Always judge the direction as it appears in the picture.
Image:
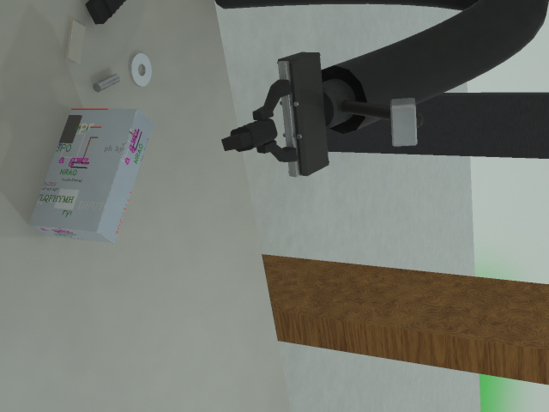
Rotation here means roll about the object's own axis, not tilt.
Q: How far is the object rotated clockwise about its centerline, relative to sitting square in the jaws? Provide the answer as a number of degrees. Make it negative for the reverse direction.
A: -13.3
